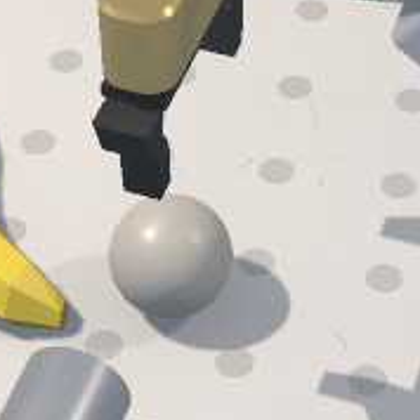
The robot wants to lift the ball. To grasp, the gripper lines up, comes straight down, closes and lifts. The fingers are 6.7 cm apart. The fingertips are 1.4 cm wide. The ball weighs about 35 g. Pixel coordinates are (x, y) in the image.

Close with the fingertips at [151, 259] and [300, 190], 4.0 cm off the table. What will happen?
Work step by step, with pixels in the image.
Way in: a finger hits the ball at [141, 242].
Answer: A finger hits the ball on the way in.
